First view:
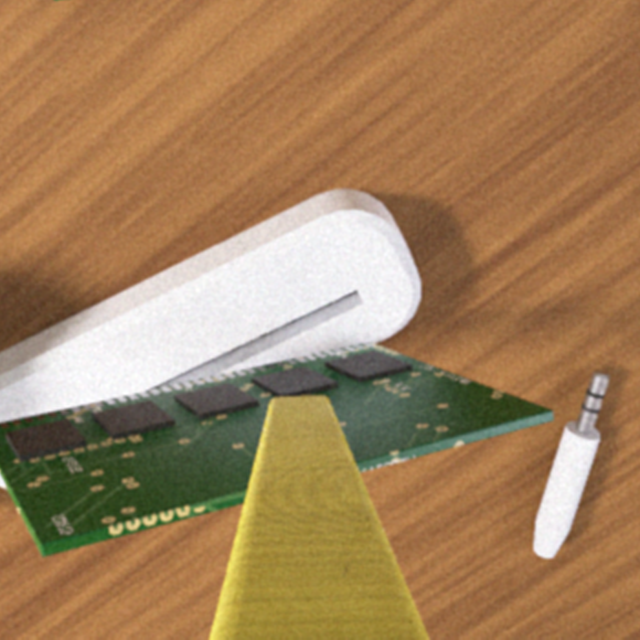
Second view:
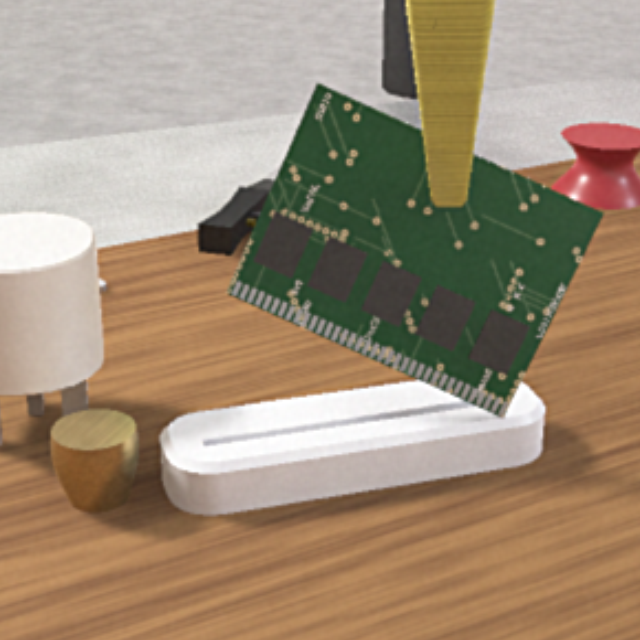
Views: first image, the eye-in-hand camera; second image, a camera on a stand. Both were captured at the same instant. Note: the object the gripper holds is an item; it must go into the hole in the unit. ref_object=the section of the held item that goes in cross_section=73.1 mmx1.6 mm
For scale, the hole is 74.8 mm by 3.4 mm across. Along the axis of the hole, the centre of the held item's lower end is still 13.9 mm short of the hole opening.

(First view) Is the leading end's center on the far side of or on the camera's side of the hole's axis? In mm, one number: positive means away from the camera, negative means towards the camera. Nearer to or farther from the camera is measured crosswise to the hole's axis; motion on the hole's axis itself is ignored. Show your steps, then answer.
The first view: leading end at (186, 385), hole at (185, 380)
The second view: leading end at (364, 355), hole at (355, 420)
Let g be the gap along the axis, d the offset away from the first view's camera, and s the offset to the right in the first view
s ≈ 0.3 mm
In the first view it looks 0.8 mm out along the axis: 0.51 g + 0.86 d = 0.8
In the second view it looks 15.6 mm out along the axis: 0.88 g - 0.47 d - 0.11 s = 15.6
Solving: g = 13.9 mm, d = -7.3 mm
Answer: -7.3
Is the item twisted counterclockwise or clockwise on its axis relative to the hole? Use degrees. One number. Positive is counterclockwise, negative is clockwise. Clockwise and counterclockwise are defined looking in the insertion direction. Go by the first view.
-24
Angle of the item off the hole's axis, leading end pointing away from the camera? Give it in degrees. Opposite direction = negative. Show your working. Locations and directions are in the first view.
Leading end at (186, 385)
30 mm back along its center line: (251, 429)
If it were straight, that would be at (180, 490)
The difference has a component of 51.9 px towards the camera
At about 5.63 px/mm, that's 51.9 / 5.63 = 9.2 mm
Its tail end leans asin(9.2 / 30) = 18° that way, so its leading end points away from the camera
Answer: +18
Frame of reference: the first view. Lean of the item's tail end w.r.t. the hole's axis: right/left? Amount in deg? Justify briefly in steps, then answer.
Leading end at (186, 385)
30 mm back along its center line: (251, 429)
If it were straight, that would be at (180, 490)
The difference has a component of 67.0 px right
At about 6.66 px/mm, that's 67.0 / 6.66 = 10.1 mm
Its tail end leans asin(10.1 / 30) = 20° that way, so its leading end points left
Answer: right, 20 deg
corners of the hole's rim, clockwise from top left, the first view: (15, 452), (357, 290), (365, 304), (24, 465)
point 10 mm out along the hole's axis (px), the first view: (183, 409)
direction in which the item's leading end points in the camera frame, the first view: [-0.36, -0.05, 0.93]
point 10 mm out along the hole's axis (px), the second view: (356, 383)
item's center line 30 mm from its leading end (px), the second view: (417, 241)
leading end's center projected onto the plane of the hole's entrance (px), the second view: (363, 406)
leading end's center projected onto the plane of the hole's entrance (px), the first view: (189, 347)
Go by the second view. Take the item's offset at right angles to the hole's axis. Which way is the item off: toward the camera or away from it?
Away from the camera, 7.1 mm.
